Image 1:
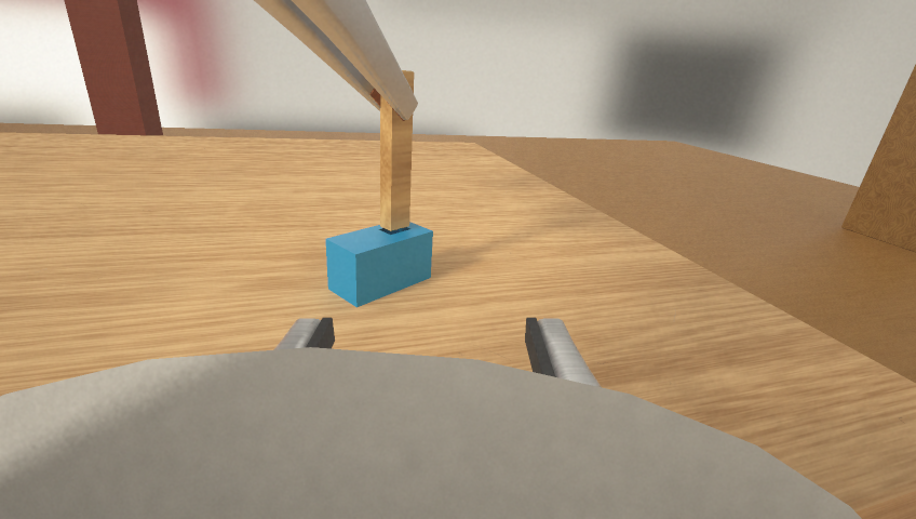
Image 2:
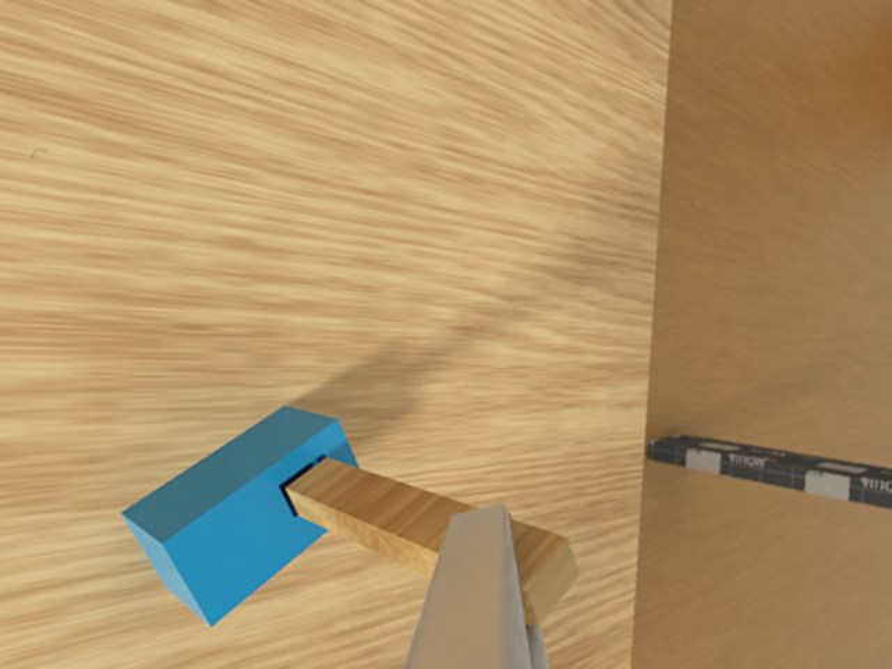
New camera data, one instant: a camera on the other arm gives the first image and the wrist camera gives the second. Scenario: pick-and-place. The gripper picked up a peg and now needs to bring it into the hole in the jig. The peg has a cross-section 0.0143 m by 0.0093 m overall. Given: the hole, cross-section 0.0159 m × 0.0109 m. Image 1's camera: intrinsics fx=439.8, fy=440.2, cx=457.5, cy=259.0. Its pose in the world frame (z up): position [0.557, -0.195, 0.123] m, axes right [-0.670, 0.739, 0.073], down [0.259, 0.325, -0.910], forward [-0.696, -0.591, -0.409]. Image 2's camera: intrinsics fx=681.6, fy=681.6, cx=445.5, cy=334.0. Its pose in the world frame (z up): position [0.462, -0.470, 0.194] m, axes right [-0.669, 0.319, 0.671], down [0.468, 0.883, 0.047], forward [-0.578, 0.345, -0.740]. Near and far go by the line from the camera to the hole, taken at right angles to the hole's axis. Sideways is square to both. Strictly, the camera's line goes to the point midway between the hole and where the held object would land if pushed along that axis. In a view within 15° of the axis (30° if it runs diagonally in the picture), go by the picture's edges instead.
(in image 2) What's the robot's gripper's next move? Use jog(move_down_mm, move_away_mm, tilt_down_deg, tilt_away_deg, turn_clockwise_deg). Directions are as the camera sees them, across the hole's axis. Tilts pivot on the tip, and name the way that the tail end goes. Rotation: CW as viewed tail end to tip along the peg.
jog(0.0, 0.0, 0, 0, 0)

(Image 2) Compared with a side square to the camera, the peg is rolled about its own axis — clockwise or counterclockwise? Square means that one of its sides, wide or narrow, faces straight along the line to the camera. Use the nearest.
clockwise

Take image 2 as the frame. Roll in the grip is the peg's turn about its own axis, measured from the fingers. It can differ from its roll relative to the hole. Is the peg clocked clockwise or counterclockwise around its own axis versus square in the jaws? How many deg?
0°
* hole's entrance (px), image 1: (395, 229)
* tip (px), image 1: (395, 226)
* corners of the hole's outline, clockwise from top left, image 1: (378, 229), (399, 223), (411, 229), (390, 234)
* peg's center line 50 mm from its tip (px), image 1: (396, 139)
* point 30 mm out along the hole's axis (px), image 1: (395, 178)
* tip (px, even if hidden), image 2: (312, 485)
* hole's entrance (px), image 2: (309, 484)
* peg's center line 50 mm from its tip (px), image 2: (431, 533)
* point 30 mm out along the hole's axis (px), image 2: (373, 510)
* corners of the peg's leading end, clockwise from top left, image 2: (286, 488), (325, 459), (336, 483), (299, 512)
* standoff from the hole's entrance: 1.5 mm
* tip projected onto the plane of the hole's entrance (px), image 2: (309, 484)
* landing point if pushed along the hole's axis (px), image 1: (395, 229)
